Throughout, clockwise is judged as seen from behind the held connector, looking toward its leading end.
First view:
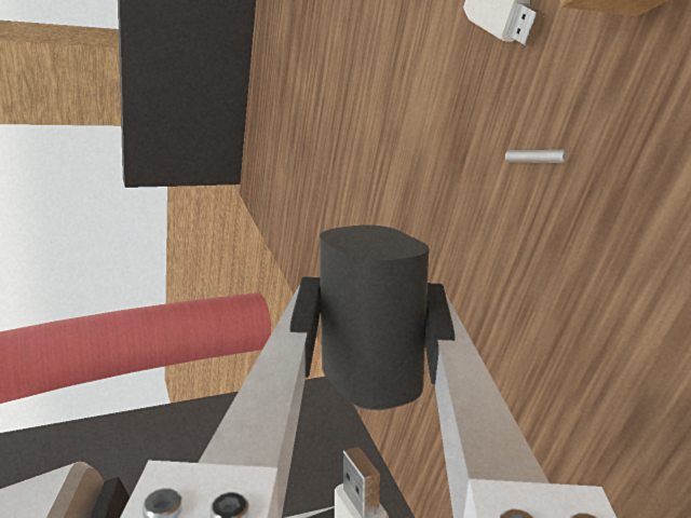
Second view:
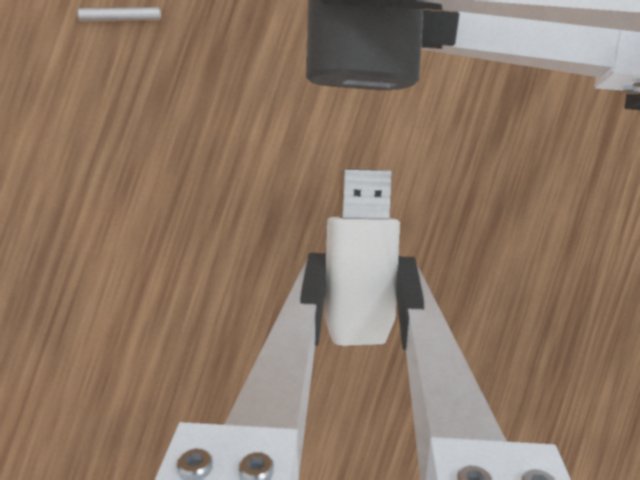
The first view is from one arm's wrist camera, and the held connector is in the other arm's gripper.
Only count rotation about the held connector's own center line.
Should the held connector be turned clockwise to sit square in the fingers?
No
